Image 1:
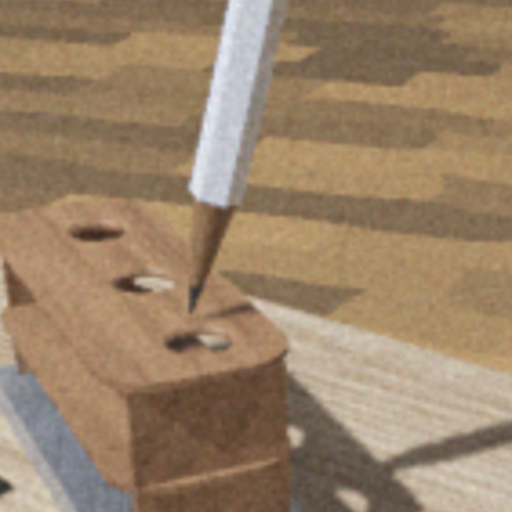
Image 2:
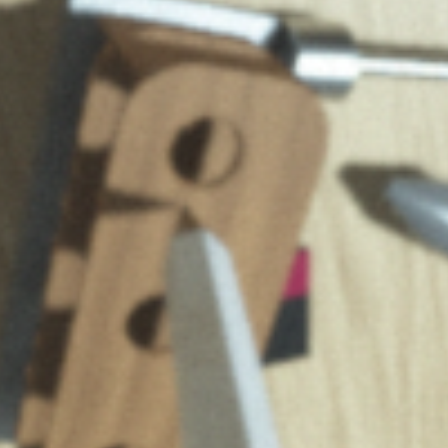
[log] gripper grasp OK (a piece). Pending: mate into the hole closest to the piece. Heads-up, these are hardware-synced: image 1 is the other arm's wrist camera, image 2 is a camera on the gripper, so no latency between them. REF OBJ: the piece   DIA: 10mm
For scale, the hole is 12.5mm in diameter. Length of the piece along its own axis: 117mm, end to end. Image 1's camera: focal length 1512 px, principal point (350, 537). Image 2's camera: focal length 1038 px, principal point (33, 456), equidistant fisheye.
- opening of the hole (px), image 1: (200, 340)
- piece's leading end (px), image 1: (190, 312)
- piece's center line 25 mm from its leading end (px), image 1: (217, 189)
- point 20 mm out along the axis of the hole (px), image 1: (193, 239)
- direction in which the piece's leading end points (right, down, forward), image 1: [-0.25, 0.85, 0.47]
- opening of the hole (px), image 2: (205, 153)
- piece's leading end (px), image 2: (185, 209)
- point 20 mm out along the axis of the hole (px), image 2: (245, 204)
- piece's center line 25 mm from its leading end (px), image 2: (195, 262)
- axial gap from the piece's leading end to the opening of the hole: 1.7 mm
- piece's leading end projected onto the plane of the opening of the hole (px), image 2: (182, 204)
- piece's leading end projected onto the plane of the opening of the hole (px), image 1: (191, 320)

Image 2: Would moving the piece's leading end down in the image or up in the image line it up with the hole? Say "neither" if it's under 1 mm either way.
up

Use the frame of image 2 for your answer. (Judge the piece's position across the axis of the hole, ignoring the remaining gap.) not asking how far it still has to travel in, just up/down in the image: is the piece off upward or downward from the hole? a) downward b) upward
a

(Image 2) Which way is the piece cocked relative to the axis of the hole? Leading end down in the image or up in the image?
down

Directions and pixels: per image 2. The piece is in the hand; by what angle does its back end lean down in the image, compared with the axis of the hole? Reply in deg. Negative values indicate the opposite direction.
-7

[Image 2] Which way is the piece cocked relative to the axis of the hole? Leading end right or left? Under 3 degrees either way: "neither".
right

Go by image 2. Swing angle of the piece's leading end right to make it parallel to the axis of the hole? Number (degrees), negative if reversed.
-13

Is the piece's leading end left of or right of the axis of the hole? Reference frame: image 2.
left

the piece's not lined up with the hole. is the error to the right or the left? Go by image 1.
to the left

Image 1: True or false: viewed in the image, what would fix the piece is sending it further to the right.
True
